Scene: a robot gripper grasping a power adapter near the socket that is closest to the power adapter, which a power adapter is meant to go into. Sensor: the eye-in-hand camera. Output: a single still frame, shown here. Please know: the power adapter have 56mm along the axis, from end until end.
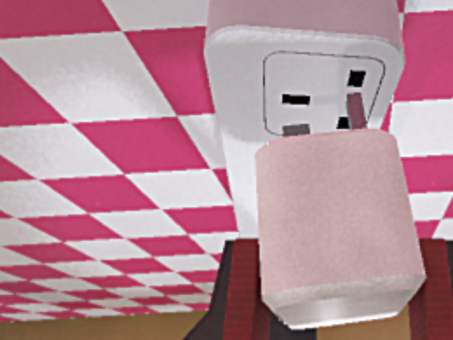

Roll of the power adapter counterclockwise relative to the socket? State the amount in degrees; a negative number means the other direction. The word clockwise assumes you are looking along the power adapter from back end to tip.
+8
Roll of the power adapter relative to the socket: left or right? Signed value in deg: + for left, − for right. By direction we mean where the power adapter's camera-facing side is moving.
+8
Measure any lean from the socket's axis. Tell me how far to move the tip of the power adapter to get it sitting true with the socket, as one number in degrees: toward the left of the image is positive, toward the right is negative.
-4°
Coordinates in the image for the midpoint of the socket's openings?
(320, 101)
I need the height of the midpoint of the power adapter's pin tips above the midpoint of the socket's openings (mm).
8.9
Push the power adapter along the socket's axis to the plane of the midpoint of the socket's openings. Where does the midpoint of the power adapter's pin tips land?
(320, 101)
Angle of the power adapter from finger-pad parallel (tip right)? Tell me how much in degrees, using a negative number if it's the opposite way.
-7
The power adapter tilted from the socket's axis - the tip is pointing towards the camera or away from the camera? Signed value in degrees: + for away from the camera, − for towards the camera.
-1
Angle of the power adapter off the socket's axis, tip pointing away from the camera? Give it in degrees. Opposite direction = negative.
-1
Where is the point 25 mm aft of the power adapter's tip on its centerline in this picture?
(330, 199)
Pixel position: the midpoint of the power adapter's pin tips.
(320, 124)
